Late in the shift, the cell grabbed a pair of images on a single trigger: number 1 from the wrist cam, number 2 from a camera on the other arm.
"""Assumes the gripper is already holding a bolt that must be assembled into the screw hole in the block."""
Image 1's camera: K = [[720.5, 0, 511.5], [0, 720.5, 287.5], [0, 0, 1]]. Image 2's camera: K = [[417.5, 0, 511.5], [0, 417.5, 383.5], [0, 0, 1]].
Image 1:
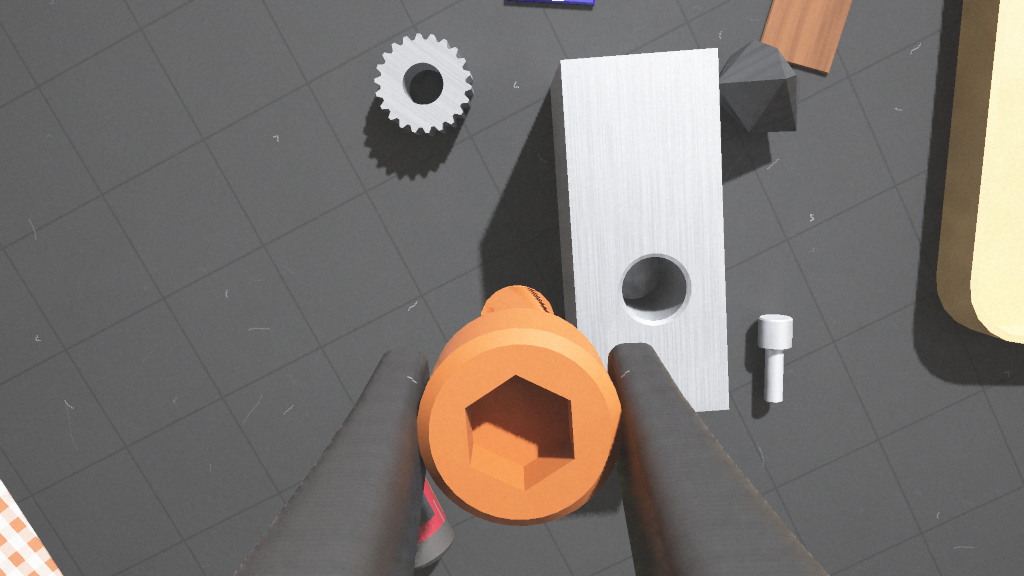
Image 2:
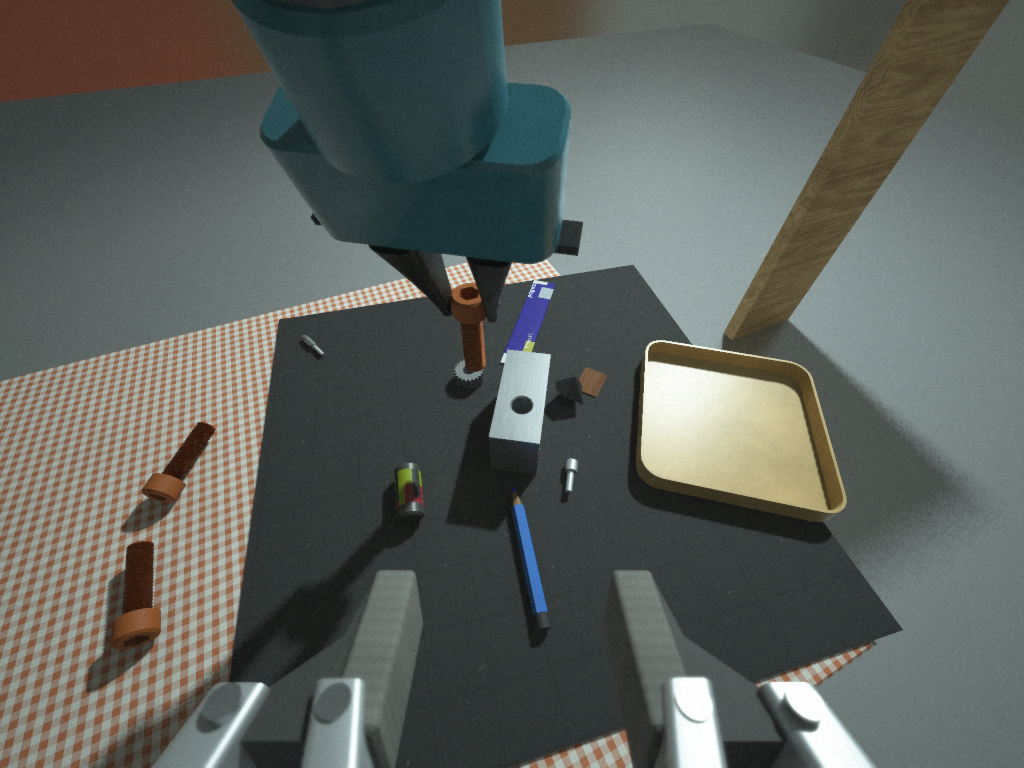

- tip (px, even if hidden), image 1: [517, 320]
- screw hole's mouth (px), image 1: [655, 289]
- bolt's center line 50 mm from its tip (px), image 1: [518, 388]
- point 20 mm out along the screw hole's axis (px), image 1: [671, 302]
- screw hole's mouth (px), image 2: [521, 404]
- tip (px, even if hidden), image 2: [475, 364]
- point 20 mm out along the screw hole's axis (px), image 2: [522, 390]
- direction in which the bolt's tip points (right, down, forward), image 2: [-0.01, 0.63, 0.78]
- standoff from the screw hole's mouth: 41.1 mm
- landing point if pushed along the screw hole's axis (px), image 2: [478, 397]
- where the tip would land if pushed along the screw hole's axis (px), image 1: [516, 291]

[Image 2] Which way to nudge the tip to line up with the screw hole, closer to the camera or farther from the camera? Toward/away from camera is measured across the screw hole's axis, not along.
closer

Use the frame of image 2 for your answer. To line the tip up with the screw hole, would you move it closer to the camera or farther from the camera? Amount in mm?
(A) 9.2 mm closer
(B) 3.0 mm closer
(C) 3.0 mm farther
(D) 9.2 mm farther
A

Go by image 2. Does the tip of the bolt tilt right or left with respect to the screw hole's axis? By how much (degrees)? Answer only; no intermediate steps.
0.0 degrees

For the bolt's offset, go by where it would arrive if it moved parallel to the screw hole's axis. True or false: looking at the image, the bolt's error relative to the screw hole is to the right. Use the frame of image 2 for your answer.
False

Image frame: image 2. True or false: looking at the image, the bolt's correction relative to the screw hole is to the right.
True
